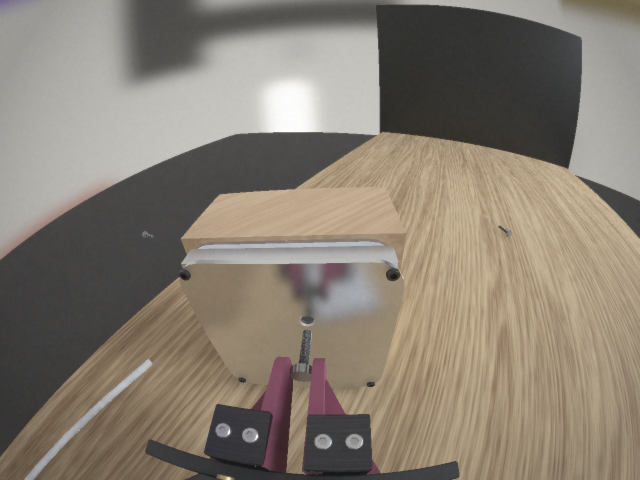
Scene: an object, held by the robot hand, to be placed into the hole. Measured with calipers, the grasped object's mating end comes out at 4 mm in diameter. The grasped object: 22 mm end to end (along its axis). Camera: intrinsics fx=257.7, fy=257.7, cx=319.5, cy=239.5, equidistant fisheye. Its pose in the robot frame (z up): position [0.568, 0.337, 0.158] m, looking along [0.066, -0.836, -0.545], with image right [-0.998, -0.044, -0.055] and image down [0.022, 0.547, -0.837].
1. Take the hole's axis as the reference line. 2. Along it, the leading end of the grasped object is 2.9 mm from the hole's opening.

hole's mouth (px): (307, 321)
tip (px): (307, 331)
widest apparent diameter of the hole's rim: 13 px
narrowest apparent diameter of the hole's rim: 8 px
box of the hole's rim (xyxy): [300, 317, 313, 325]
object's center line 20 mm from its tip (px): (302, 372)
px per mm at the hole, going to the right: 2.4
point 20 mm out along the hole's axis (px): (302, 361)
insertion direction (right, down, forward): [0.04, -0.55, 0.84]
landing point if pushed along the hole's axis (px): (308, 326)
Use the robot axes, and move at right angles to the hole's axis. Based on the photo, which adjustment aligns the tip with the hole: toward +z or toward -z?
+z
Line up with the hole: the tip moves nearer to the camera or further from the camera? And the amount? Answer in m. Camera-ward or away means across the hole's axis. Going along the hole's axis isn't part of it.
nearer, 0.0035 m
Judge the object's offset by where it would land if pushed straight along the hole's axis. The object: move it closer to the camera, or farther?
Closer
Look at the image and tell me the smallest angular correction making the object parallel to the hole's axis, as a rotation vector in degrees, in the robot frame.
[1, 0, 1]
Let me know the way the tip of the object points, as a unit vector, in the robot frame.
[-0.02, -1.00, 0.01]
